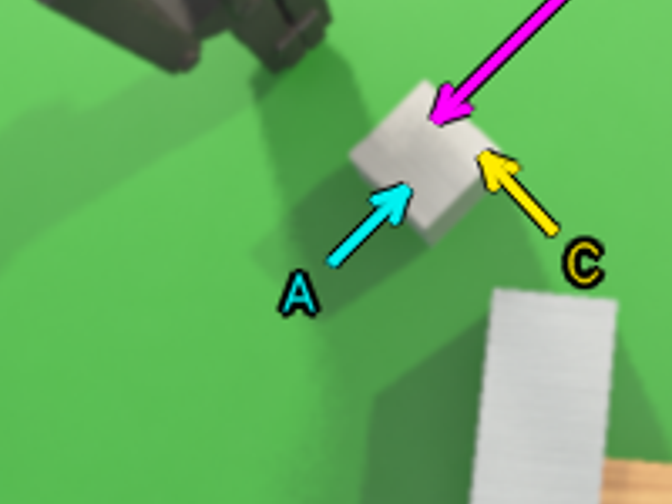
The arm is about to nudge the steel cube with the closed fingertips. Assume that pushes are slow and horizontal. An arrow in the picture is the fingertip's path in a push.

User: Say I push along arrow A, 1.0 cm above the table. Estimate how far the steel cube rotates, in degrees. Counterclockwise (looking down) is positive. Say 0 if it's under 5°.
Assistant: 0
